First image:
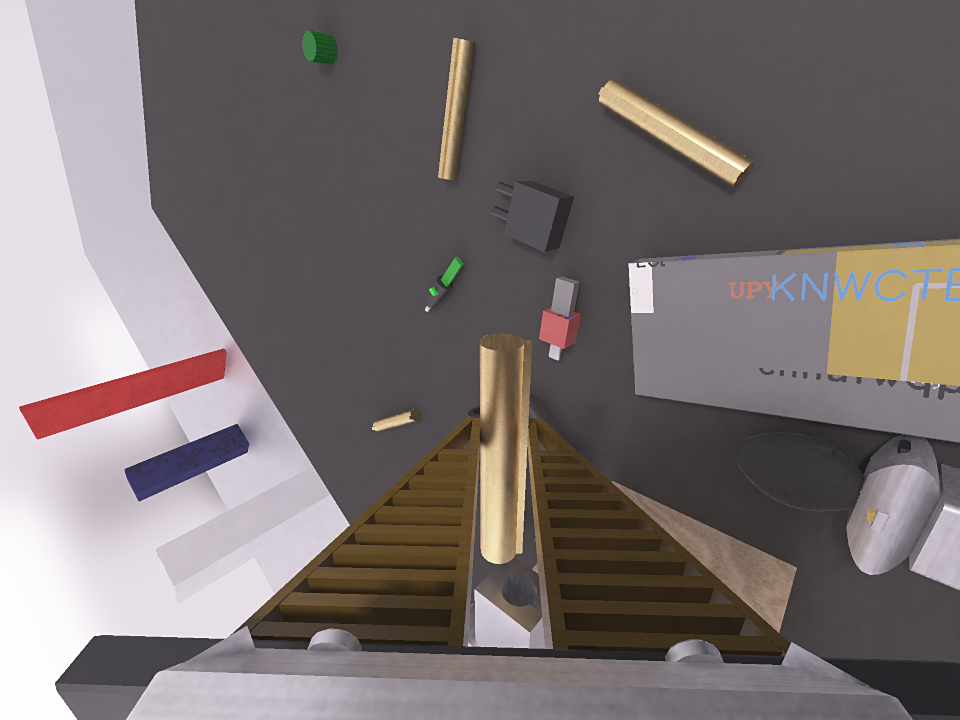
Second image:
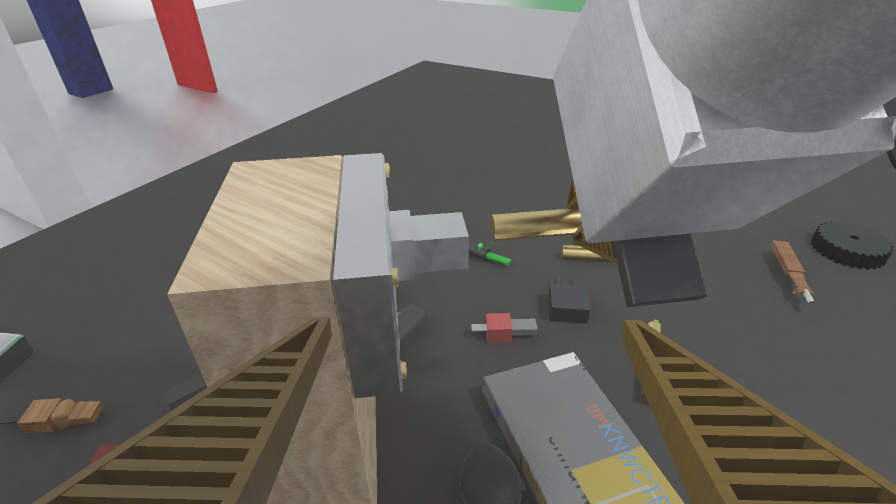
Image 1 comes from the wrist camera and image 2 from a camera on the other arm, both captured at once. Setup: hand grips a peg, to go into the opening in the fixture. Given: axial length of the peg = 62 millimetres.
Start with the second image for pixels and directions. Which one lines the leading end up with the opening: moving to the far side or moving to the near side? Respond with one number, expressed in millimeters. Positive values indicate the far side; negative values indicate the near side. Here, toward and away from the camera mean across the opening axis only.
-4

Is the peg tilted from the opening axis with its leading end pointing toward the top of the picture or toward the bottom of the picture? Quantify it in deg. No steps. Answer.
0.0°

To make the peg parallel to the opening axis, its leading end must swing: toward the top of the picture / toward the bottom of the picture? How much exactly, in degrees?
0.0°

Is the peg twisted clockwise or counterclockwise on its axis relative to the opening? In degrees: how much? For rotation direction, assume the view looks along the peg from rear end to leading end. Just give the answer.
39.1° counterclockwise

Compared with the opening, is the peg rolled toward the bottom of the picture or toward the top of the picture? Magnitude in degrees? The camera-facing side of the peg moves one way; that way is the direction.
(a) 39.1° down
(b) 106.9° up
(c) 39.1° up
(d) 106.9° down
a
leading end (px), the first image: (498, 549)
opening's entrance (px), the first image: (518, 590)
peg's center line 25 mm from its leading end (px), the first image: (499, 477)
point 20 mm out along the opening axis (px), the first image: (521, 538)
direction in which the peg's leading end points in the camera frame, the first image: [0.01, 0.91, 0.42]
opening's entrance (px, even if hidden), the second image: (464, 239)
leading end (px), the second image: (492, 225)
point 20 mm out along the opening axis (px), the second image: (510, 236)
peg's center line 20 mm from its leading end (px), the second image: (536, 222)
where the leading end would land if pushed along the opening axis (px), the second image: (462, 228)
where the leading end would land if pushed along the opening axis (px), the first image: (497, 582)
